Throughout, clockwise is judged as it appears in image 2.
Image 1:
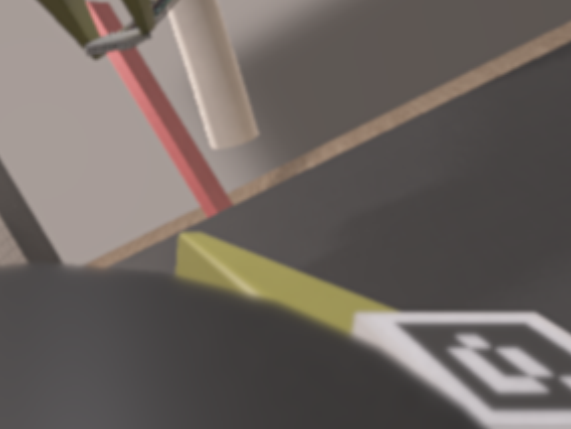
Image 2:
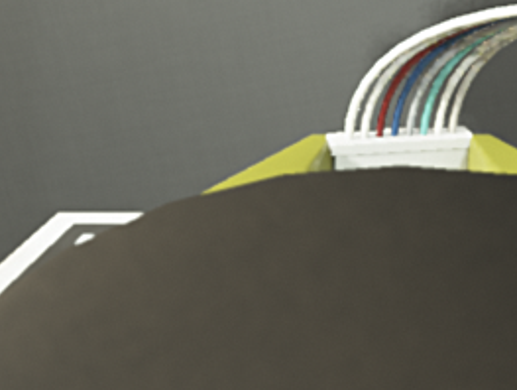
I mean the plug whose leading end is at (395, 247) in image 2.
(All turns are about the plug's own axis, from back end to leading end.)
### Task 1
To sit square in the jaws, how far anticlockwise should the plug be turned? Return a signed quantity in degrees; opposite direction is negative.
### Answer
-16
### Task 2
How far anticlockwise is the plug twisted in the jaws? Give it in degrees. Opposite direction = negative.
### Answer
16
